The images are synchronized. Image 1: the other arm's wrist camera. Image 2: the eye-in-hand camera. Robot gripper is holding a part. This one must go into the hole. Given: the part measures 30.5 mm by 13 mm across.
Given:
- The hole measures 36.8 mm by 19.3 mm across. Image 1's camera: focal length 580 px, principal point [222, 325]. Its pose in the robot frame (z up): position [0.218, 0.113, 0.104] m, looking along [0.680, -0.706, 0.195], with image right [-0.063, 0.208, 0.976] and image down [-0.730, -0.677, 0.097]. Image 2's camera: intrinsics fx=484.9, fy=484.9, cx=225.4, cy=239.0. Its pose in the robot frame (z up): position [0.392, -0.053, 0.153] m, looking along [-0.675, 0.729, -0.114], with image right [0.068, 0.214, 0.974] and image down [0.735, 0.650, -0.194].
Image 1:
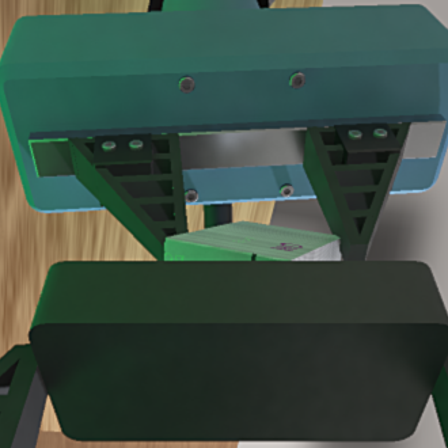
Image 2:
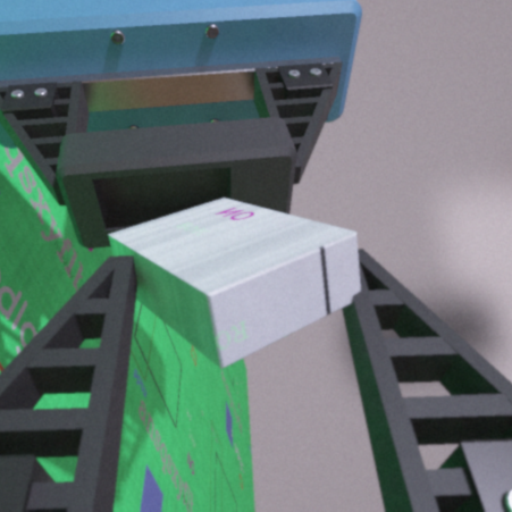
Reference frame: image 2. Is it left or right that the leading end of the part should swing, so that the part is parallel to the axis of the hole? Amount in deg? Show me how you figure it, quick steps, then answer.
Leading end at [174, 240]
30 mm back along its center line: [243, 273]
If it were straight, that would be at [183, 349]
The difference has a component of 63.7 px right
At about 5.15 px/mm, that's 63.7 / 5.15 = 12.4 mm
Its rear end leans asin(12.4 / 30) = 24° that way, so its leading end points left
Answer: right, 24°
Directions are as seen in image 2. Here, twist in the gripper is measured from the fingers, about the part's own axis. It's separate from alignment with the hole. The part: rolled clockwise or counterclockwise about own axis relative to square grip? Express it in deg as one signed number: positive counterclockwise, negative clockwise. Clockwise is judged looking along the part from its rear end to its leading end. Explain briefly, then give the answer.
Across its leading end, its midline runs from [169, 214] to [179, 265]
Square in the fingers, that would run from [172, 214] to [175, 266]
So it's rolled about 9° counterclockwise
Answer: 9
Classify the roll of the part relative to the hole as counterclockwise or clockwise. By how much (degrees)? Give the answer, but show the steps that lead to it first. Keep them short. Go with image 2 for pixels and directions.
Across its leading end, its midline runs from [169, 214] to [179, 265]
Matched to the hole, that would run from [168, 215] to [180, 265]
So it's rolled about 1° clockwise
Answer: clockwise, 1°
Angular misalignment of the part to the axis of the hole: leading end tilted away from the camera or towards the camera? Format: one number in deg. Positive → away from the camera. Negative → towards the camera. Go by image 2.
31
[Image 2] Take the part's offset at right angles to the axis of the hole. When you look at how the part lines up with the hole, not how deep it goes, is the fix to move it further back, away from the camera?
Yes
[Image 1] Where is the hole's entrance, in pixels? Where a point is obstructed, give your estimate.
[213, 329]
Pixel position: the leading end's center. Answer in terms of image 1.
[222, 277]
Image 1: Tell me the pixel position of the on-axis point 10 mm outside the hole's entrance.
[214, 293]
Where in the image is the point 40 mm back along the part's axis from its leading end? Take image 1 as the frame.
[283, 252]
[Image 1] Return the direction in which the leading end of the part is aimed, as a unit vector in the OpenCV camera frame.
[-0.43, 0.25, -0.87]
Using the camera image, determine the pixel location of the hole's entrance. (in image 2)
[165, 200]
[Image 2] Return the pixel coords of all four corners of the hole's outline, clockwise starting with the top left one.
[91, 179], [231, 167], [231, 218], [105, 230]
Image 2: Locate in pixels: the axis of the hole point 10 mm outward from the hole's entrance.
[167, 225]
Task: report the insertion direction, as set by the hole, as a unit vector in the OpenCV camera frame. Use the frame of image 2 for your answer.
[-0.13, -0.72, 0.68]
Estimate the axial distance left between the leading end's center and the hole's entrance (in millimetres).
21.6 mm
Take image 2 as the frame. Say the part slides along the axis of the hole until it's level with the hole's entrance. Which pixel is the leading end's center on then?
[169, 183]
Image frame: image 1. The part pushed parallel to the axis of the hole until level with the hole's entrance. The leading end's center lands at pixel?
[222, 350]
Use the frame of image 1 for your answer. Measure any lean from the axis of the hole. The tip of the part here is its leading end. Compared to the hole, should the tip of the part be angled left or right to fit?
Right.
